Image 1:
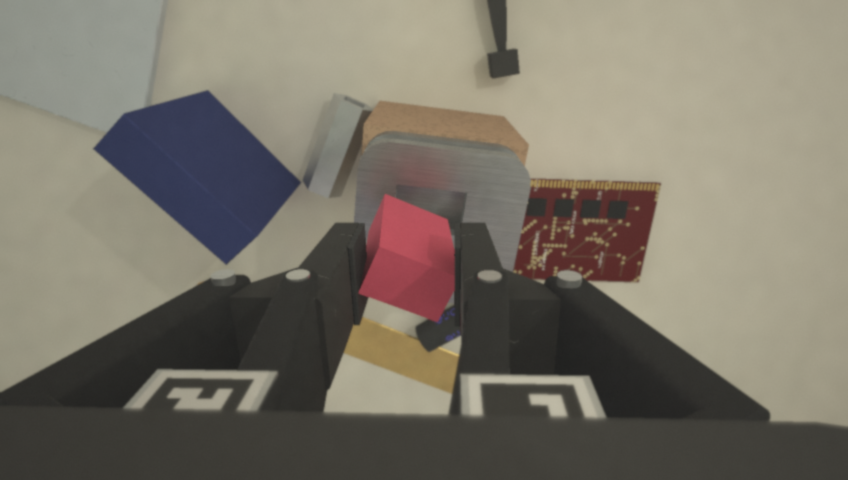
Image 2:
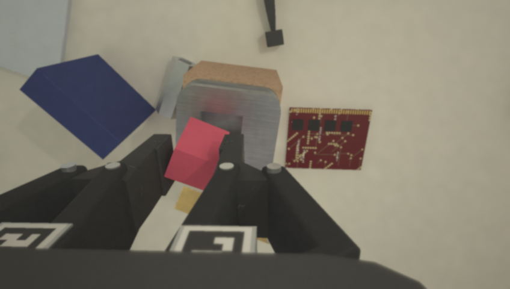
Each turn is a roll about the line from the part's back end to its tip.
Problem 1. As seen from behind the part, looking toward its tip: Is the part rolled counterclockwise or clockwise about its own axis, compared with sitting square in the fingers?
Clockwise

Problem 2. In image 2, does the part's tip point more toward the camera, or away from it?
Away
